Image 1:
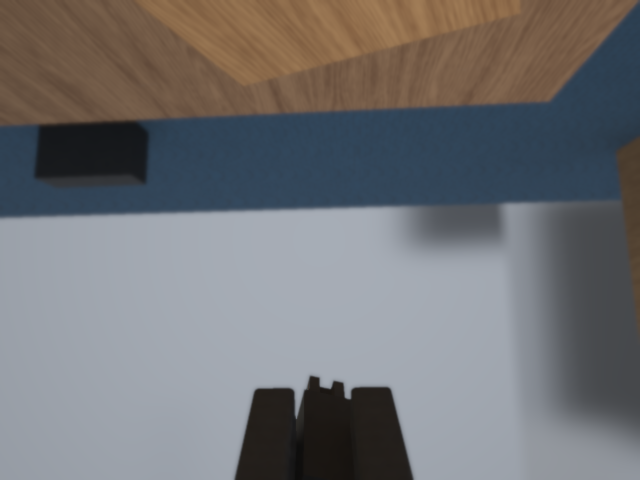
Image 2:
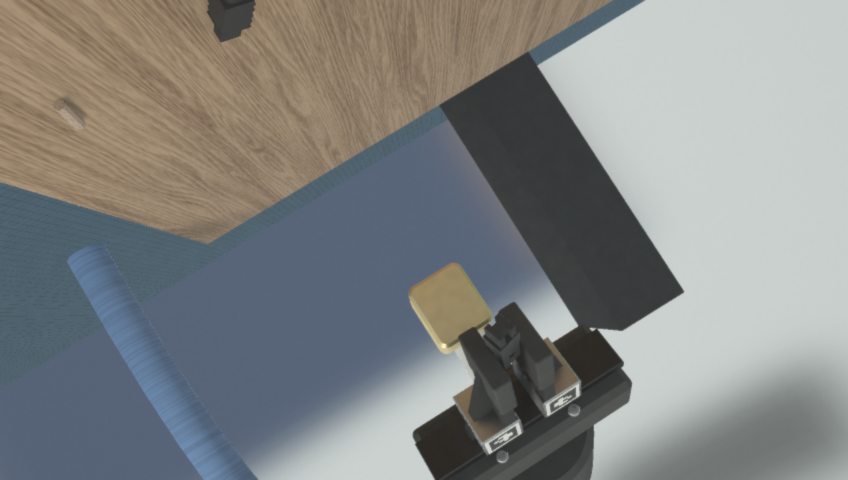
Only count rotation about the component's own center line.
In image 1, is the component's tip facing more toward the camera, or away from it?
away
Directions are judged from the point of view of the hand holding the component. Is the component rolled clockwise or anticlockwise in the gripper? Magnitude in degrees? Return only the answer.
14 degrees clockwise
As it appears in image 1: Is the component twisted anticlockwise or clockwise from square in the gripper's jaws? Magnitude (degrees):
14 degrees clockwise
